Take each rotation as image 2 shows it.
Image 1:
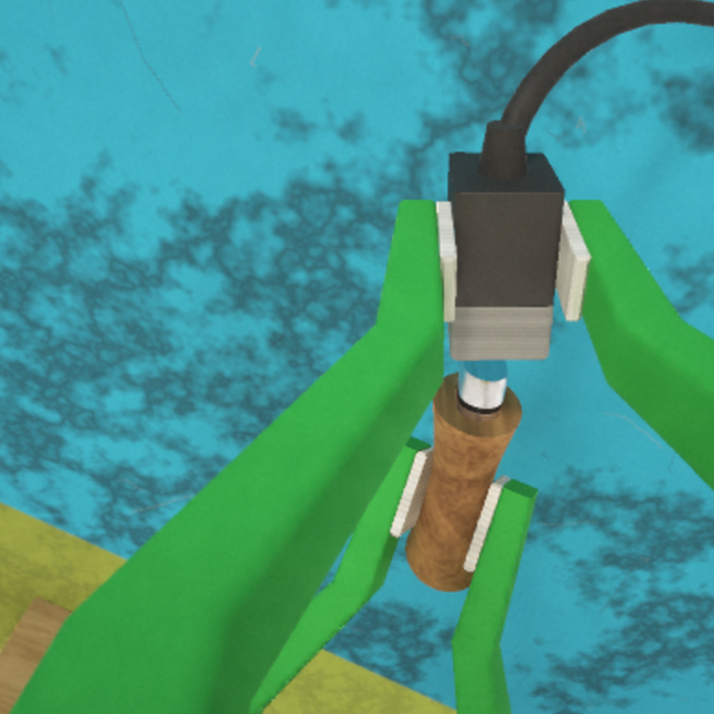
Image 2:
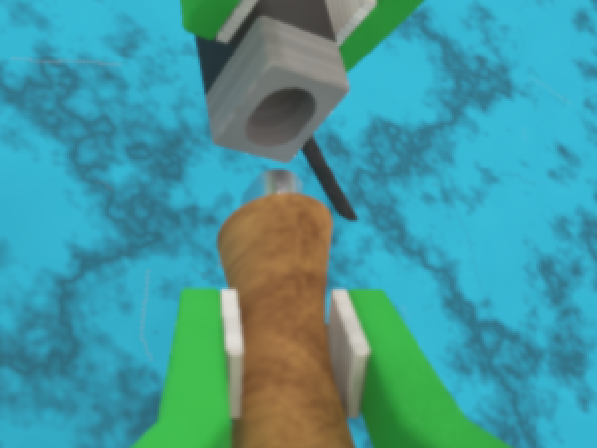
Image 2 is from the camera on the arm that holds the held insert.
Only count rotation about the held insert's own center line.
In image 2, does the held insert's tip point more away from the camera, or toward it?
away

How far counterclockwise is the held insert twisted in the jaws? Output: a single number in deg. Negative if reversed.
-26

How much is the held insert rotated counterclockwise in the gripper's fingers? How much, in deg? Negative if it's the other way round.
-26
